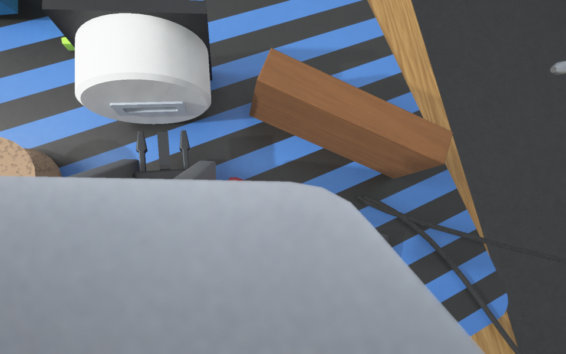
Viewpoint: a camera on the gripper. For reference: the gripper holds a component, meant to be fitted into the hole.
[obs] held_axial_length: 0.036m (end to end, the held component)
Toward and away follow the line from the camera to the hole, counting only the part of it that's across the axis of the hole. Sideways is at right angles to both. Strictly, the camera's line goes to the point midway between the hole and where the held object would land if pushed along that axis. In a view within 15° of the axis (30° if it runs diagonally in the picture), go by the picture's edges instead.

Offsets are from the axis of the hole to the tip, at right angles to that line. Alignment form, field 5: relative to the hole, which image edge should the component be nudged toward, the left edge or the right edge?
Left edge
